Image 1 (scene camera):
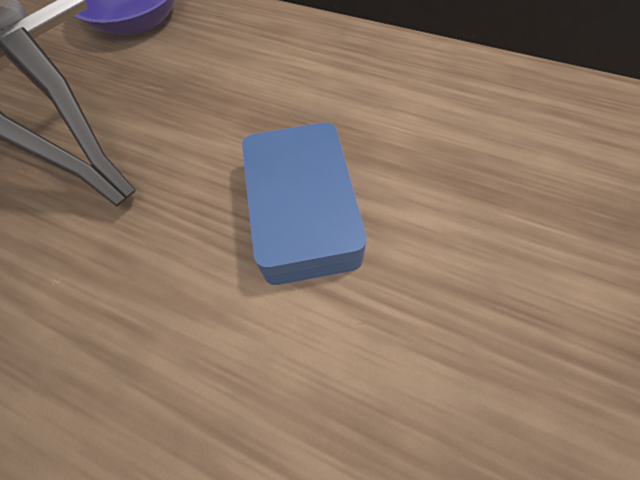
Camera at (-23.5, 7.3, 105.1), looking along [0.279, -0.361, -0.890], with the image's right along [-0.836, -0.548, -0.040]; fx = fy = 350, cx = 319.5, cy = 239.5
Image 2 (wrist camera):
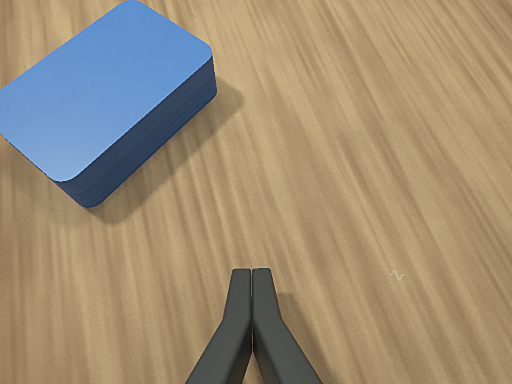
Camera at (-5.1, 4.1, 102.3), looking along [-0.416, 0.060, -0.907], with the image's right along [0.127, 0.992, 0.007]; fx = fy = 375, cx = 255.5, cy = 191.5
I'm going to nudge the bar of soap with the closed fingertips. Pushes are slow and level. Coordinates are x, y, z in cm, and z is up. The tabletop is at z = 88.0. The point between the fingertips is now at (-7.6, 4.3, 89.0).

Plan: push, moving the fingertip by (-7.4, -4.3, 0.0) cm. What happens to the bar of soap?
It slides along with almost no turn.
